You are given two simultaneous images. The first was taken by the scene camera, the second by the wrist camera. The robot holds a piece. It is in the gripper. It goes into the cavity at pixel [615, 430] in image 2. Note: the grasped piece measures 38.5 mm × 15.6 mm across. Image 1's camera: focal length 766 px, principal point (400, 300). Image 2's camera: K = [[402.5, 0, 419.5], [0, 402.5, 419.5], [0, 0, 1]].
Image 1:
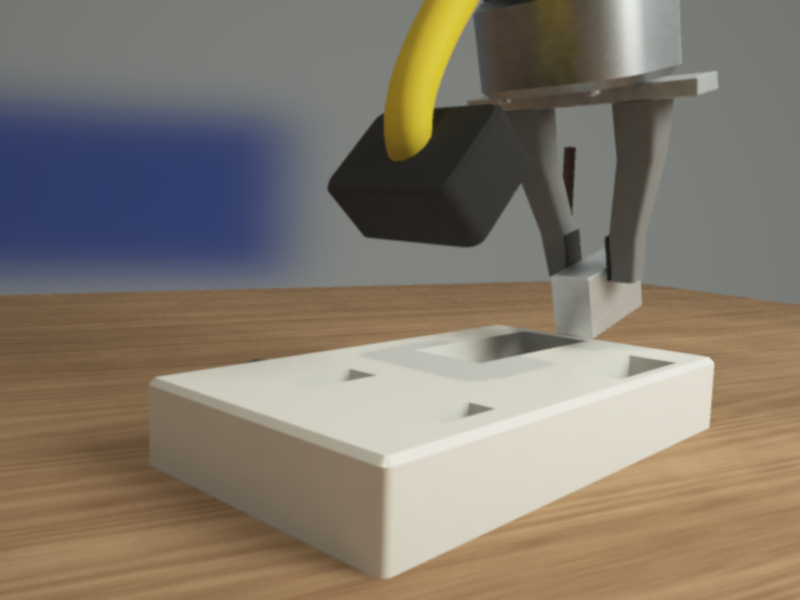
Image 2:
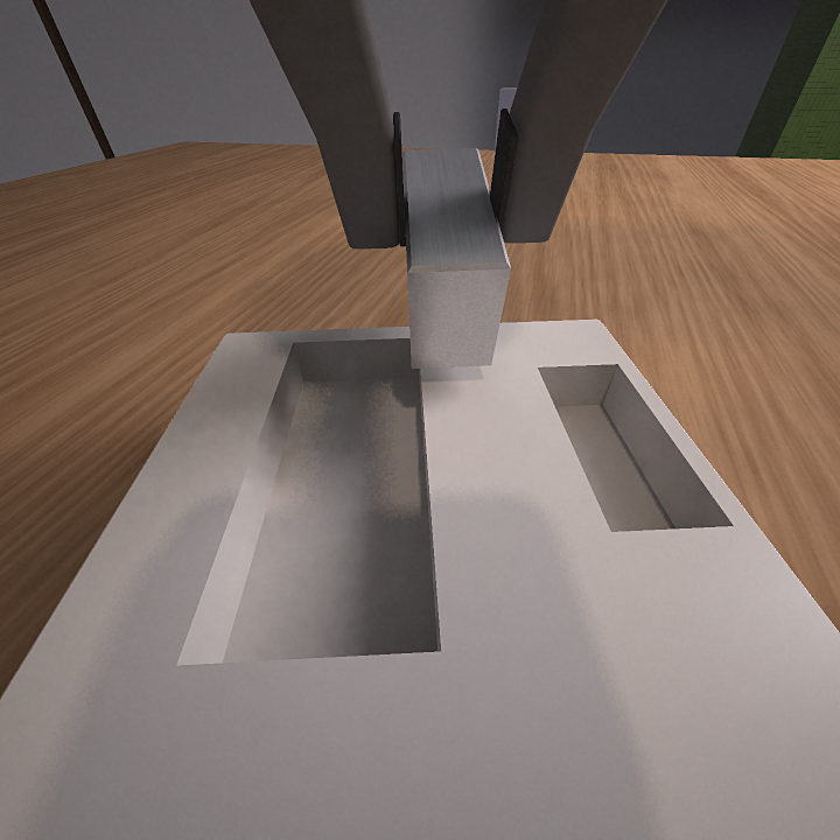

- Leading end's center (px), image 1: (600, 319)
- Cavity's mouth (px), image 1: (625, 366)
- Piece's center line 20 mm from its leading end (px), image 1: (596, 270)
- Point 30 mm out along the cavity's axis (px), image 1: (631, 276)
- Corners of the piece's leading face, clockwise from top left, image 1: (558, 333), (607, 302), (639, 306), (592, 338)
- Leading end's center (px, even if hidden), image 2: (443, 303)
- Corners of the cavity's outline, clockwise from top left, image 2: (537, 367), (618, 364), (733, 526), (611, 532)
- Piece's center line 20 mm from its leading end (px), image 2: (447, 216)
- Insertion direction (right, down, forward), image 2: [0.02, 0.74, 0.67]
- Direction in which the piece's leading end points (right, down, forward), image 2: [0.01, 0.55, 0.83]
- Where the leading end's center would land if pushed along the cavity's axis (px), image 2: (442, 340)
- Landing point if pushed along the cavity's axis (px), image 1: (598, 343)
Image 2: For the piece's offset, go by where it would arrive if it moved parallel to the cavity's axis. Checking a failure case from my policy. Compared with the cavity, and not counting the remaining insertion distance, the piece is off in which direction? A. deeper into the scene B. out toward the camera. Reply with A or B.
A
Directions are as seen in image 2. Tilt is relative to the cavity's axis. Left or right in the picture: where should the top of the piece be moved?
Left
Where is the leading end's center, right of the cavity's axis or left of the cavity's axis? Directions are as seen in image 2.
Left
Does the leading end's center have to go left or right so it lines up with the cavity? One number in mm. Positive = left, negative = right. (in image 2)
-37.1
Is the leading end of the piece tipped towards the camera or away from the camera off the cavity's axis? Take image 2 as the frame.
Away
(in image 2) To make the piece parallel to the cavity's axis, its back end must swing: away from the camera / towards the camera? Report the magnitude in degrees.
Away, 14 degrees
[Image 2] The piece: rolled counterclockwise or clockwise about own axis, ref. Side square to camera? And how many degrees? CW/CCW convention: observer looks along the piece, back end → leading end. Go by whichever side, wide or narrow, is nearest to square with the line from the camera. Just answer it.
Counterclockwise, 6 degrees
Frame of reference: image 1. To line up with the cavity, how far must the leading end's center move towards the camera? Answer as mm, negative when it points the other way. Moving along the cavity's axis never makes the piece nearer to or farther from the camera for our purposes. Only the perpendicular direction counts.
42.3
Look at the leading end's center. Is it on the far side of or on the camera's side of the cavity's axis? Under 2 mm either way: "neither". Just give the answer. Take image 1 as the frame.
Far side
